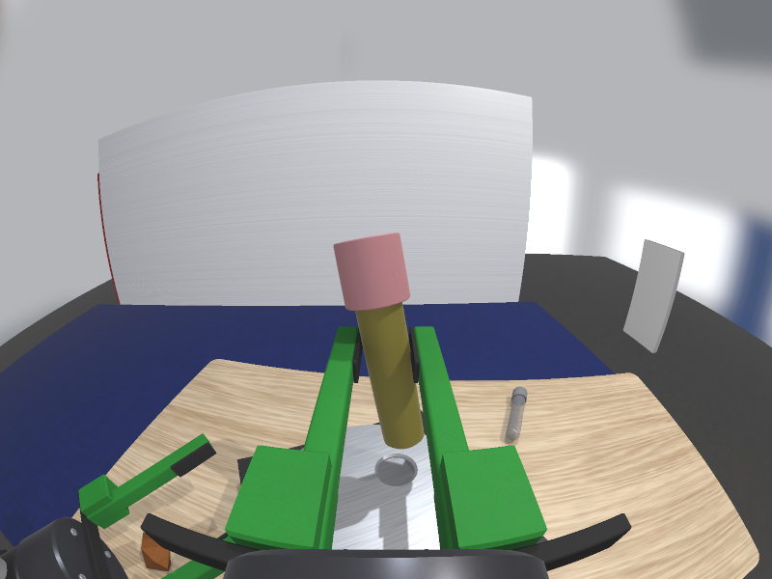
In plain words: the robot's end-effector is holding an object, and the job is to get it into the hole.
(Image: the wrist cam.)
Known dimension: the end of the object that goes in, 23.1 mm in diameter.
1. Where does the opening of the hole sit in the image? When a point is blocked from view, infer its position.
[396, 469]

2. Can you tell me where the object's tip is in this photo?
[404, 438]

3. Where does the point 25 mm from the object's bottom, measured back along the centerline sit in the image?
[397, 402]

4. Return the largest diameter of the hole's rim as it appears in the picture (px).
37

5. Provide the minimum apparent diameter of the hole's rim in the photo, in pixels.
29

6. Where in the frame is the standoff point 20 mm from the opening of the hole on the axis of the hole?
[396, 450]

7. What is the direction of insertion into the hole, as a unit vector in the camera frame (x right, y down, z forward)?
[0.00, 0.94, 0.35]

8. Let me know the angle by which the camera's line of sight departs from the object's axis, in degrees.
53

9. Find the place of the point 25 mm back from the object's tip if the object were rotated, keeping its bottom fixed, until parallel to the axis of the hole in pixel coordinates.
[406, 407]

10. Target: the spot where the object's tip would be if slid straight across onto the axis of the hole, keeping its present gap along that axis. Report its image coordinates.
[397, 438]

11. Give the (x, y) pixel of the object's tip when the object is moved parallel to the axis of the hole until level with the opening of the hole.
[402, 469]

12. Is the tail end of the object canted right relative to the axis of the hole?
No

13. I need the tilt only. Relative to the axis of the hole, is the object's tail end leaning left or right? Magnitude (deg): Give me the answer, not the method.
11 deg left

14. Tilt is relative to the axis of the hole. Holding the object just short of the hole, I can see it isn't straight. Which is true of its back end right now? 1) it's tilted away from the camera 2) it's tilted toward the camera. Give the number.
1

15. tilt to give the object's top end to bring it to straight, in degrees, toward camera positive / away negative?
+11°

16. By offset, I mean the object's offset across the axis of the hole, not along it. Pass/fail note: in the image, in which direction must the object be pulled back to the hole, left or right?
Left
